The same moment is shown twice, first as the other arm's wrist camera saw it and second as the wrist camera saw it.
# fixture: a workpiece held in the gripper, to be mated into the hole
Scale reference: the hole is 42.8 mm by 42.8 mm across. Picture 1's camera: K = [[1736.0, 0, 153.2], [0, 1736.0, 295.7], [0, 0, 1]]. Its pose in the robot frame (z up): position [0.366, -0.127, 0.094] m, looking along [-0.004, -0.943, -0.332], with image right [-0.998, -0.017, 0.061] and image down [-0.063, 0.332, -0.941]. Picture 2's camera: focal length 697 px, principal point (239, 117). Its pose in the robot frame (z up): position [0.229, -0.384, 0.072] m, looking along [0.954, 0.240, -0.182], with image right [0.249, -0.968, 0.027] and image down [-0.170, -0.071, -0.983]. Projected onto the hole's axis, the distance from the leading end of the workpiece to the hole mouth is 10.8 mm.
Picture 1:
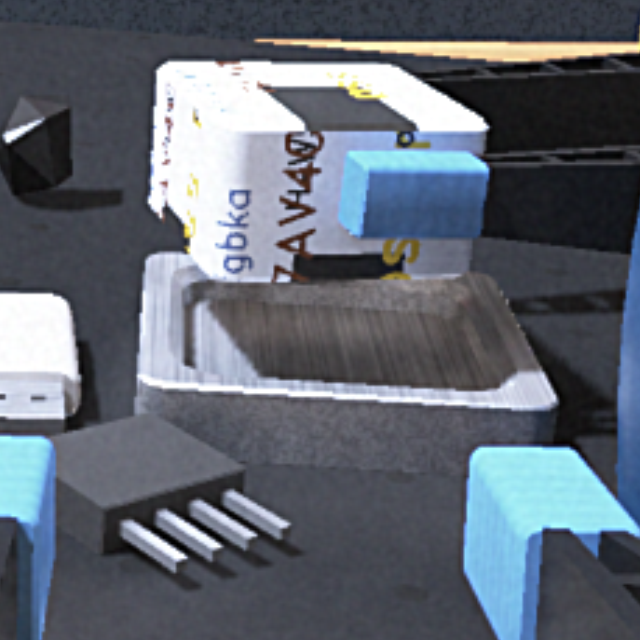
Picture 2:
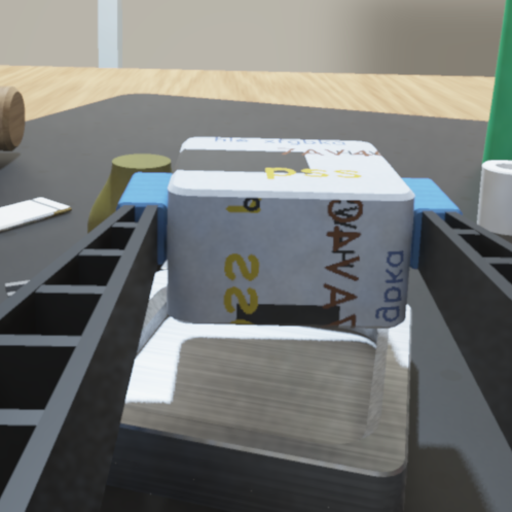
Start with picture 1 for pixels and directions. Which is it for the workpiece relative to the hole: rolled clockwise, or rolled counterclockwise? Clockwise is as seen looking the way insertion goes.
counterclockwise
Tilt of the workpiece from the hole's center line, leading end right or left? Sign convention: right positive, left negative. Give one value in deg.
0.0
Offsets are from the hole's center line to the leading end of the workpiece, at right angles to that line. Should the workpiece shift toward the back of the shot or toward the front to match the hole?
Toward the front
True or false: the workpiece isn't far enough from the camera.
False
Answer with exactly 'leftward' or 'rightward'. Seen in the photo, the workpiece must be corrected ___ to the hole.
rightward
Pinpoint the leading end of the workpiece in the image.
(302, 239)
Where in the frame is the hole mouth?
(333, 321)
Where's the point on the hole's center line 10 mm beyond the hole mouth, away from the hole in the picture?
(340, 254)
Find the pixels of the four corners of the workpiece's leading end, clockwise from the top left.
(150, 203), (376, 201), (469, 277), (214, 283)
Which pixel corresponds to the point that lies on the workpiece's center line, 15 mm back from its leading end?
(312, 136)
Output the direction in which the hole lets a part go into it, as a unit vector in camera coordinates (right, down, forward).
[-0.06, 0.94, 0.33]
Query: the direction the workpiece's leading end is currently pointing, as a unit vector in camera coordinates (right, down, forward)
[-0.06, 0.94, 0.33]
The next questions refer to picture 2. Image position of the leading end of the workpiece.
(280, 278)
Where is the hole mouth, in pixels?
(250, 345)
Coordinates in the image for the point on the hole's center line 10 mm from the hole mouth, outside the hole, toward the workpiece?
(251, 291)
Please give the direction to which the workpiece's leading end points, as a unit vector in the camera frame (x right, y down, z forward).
[-0.03, 0.98, 0.18]
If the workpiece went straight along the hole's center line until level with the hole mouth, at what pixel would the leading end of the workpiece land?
(277, 334)
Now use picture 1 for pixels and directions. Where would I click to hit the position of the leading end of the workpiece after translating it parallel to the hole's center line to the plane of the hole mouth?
(295, 309)
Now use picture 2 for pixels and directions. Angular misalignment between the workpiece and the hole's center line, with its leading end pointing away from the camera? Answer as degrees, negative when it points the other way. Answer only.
0.0
